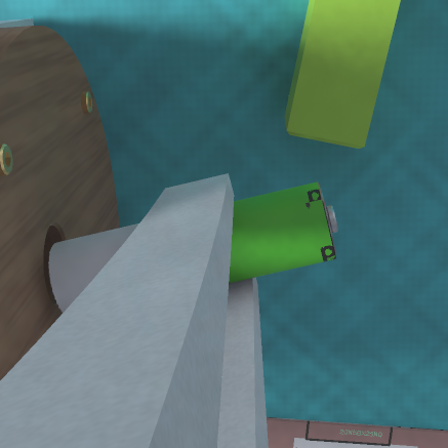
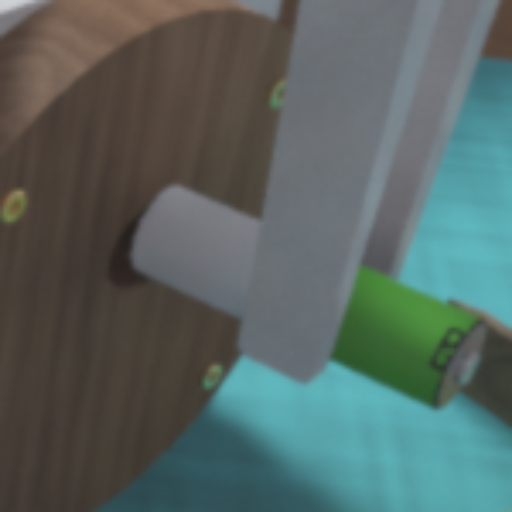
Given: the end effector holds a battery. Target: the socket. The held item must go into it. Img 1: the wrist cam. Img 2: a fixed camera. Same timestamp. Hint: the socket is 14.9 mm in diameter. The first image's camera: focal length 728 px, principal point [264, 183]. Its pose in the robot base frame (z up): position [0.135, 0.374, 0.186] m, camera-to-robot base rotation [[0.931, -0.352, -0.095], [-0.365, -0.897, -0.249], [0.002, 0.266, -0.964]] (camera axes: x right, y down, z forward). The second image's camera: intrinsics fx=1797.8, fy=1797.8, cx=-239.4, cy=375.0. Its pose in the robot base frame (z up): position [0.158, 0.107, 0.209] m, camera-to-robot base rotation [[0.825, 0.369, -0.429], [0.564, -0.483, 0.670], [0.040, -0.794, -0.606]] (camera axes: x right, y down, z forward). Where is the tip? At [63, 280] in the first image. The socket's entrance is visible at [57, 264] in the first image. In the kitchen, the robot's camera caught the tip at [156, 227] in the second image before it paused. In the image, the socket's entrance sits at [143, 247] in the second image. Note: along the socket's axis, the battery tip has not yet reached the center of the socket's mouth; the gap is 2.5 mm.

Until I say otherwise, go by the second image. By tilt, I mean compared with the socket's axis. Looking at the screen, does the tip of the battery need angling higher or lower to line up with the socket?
Higher

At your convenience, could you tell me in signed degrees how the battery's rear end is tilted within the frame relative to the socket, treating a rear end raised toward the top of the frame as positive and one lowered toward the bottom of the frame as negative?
+6°

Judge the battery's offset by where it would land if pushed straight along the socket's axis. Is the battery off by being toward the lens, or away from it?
Toward the lens, 4.3 mm.

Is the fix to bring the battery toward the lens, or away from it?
Away from the lens, 4.3 mm.

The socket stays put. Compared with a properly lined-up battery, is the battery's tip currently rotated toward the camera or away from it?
The tip is rotated 8° toward the camera.
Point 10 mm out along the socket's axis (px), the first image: [109, 260]
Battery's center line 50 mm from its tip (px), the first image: [328, 219]
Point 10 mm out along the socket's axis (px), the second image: [192, 277]
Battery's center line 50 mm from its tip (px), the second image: [462, 366]
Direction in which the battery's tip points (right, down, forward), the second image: [-0.74, -0.43, 0.52]
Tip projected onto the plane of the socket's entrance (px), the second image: [144, 220]
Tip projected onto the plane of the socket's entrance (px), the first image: [49, 281]

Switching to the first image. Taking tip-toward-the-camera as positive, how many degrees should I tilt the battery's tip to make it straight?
4 degrees

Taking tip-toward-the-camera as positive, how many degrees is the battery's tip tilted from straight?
-4 degrees
